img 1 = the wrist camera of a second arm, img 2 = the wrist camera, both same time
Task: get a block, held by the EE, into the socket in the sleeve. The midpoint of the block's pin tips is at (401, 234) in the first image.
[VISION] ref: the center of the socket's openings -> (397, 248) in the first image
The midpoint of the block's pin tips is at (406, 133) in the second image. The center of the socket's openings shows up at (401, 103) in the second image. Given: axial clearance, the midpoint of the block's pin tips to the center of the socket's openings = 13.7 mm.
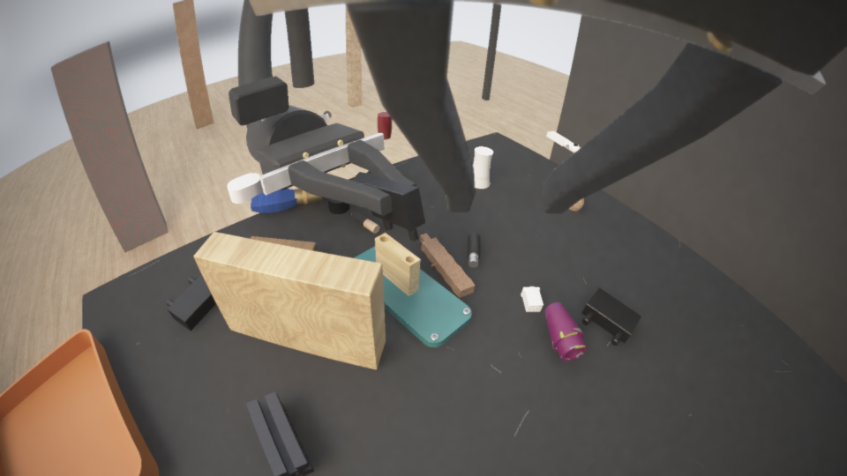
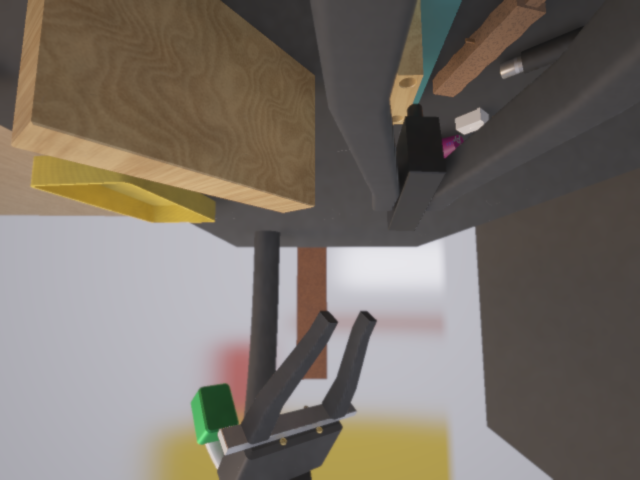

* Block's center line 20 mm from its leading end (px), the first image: (395, 208)
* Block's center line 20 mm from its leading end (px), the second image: (409, 170)
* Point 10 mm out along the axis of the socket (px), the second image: (402, 124)
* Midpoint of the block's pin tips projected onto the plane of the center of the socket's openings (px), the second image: (405, 105)
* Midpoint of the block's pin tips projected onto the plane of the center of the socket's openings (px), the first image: (400, 248)
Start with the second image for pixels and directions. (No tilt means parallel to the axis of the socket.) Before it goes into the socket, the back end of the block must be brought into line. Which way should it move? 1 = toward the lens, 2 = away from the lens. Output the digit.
2
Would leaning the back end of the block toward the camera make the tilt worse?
Yes
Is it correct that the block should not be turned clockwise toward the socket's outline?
Yes
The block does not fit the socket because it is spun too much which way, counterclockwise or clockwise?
clockwise
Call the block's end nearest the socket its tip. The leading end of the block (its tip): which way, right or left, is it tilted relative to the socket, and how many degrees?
Left, 2°
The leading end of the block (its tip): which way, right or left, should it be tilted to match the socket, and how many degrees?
Right, 2°
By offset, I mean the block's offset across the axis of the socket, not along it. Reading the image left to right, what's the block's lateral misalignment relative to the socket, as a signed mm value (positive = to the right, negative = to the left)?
+2 mm
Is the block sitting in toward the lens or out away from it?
out
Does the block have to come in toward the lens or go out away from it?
in
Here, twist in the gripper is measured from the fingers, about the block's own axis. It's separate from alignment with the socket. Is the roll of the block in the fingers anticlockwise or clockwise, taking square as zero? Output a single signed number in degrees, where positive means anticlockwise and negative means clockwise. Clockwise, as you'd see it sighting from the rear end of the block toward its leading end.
0
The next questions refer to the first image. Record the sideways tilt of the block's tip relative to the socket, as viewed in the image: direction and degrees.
Right, 12°
